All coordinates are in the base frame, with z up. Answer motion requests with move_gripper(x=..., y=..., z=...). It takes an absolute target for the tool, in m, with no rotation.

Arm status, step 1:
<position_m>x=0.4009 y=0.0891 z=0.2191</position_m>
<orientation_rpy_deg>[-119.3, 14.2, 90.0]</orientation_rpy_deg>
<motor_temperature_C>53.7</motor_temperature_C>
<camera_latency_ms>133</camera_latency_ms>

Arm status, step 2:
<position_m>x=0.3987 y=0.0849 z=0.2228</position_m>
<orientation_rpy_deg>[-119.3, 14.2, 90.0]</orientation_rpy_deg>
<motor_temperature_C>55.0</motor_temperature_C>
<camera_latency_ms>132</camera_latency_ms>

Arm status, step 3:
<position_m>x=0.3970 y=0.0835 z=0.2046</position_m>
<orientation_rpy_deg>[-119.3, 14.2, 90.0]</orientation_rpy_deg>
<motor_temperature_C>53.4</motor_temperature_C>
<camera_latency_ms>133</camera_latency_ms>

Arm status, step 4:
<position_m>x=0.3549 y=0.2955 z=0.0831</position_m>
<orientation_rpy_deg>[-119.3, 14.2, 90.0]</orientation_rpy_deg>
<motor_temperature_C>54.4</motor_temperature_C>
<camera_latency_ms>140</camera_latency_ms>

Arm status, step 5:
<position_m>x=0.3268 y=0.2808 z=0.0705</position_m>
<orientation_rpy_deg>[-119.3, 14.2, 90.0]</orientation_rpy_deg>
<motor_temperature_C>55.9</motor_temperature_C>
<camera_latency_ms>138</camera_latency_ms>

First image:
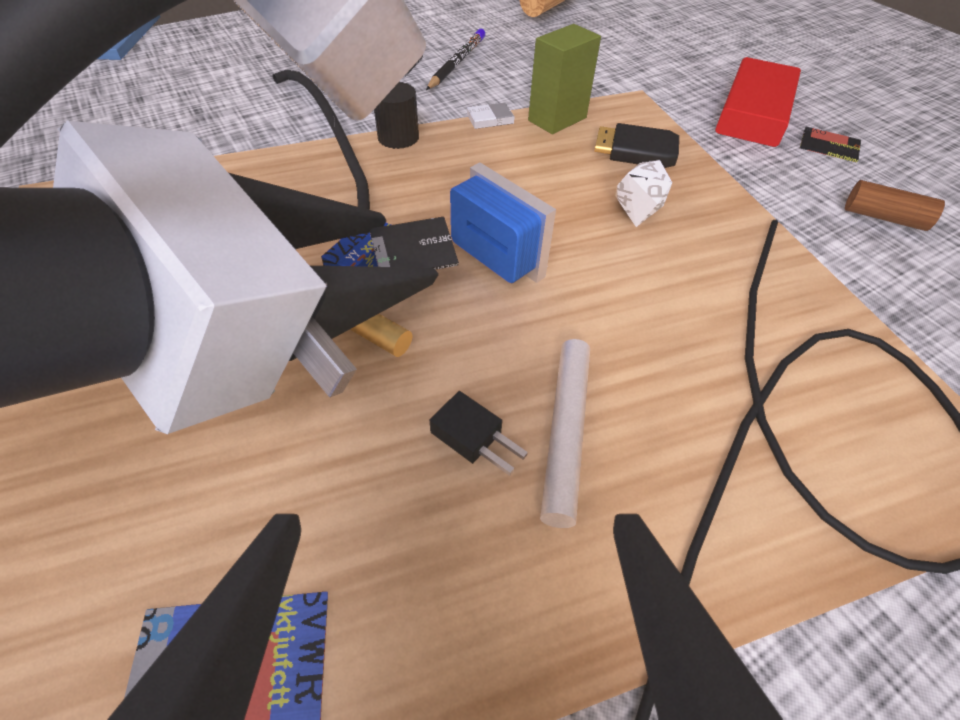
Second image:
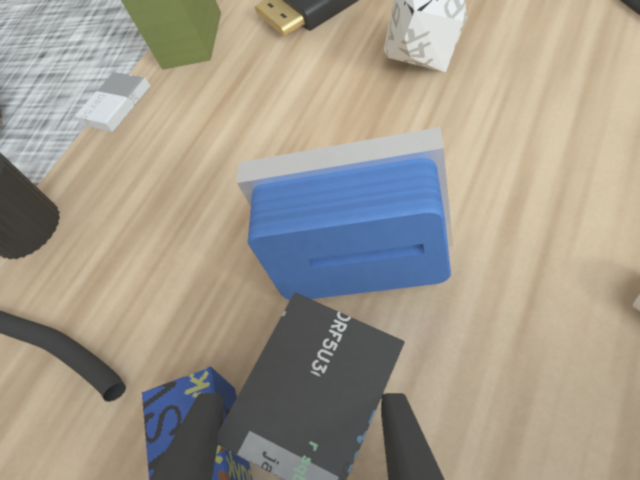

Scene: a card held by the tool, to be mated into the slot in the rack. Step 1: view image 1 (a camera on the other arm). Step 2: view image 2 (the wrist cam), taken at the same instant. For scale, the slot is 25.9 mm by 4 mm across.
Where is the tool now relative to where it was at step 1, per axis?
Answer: x=-0.0741 y=0.1917 z=-0.1486
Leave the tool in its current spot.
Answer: move_gripper(x=0.3268, y=0.2808, z=0.0705)
